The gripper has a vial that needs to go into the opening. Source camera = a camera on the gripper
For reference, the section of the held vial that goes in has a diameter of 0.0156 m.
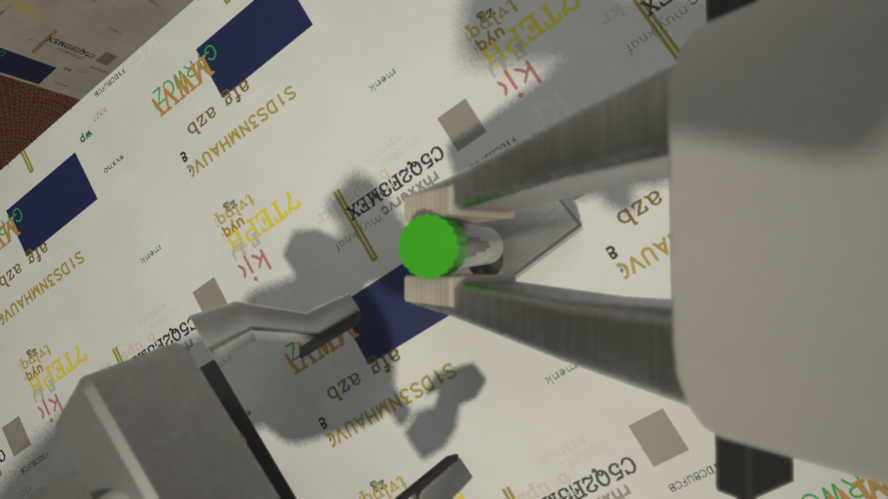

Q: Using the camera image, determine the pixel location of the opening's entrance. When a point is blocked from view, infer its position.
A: (485, 260)
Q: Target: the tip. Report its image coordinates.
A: (485, 245)
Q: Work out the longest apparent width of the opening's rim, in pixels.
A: 36 px
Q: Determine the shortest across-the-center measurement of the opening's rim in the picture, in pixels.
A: 36 px
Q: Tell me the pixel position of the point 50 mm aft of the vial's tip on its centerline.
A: (446, 246)
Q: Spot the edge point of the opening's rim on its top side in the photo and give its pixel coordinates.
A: (485, 242)
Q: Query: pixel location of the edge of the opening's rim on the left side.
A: (467, 260)
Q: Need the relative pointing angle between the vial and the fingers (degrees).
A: 51°
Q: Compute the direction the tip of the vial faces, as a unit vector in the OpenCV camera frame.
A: [0.33, -0.01, 0.94]
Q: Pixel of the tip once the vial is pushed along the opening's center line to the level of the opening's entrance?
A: (493, 246)
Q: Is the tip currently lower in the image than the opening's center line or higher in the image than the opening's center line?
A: higher
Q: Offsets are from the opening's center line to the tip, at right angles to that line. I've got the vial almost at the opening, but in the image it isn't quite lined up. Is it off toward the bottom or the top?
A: top
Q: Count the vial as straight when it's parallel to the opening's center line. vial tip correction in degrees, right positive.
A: -4
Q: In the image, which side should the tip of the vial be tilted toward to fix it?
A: Left
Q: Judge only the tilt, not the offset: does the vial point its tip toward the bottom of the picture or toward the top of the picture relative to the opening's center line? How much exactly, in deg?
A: up, 1°
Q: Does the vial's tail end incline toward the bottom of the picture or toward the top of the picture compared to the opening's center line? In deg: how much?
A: down, 1°
